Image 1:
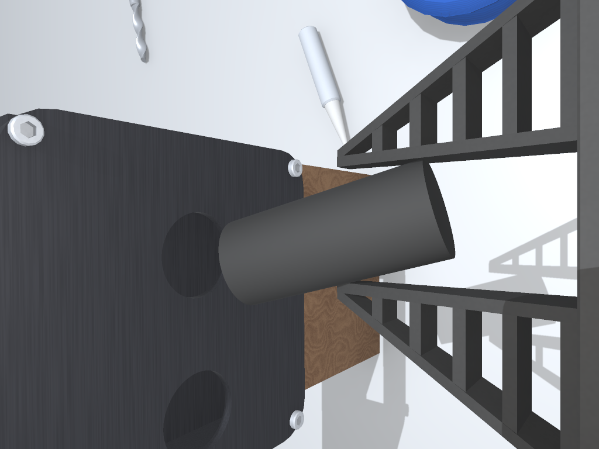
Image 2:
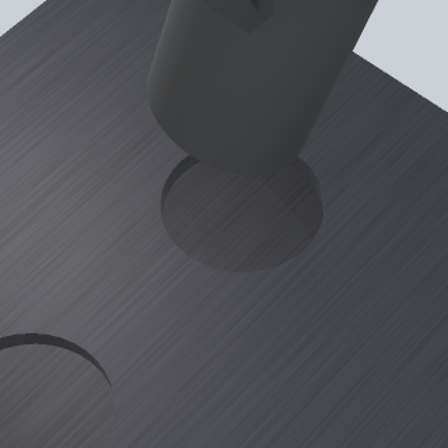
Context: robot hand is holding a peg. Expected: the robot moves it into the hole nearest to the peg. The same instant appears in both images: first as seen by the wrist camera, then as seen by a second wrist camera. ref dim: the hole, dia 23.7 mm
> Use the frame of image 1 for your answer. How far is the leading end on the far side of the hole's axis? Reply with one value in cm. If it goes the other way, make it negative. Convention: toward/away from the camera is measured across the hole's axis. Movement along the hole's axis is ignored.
-0.06
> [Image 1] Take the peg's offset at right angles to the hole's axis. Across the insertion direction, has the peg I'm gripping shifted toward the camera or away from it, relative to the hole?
It has shifted toward the camera.
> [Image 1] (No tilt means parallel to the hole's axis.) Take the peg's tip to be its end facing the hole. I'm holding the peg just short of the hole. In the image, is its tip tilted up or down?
Down
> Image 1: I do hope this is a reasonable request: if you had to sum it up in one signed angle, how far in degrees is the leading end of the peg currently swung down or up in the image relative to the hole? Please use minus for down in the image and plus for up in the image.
-17°
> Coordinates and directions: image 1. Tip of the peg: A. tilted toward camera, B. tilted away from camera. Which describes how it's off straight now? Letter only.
A
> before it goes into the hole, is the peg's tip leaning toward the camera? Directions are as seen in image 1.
yes
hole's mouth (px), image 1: (198,255)
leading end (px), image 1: (245,262)
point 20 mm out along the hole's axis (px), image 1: (250,258)
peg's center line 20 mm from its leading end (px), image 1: (317,242)
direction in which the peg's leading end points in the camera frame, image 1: [-0.87, 0.27, 0.41]
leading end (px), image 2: (228,108)
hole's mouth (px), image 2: (242,203)
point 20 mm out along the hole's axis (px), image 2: (237,100)
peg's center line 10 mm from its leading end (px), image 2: (253,47)
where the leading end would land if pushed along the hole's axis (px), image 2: (233,205)
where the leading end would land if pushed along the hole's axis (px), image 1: (196,258)
